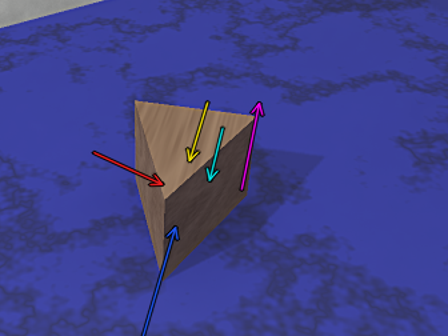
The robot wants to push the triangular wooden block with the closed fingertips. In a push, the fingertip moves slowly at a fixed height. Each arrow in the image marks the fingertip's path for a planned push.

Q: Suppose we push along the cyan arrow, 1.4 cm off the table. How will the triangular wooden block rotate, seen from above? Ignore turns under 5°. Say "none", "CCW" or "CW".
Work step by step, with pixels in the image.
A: The push goes from [222, 128] to [209, 180].
In the image, it goes mostly down.
The center of mass is at [183, 177]. Projected to the push's height, it's at [183, 190].
The push's line passes right of the center of mass.
Pushing down, right of the center of mass, turns it clockwise.
Answer: CW
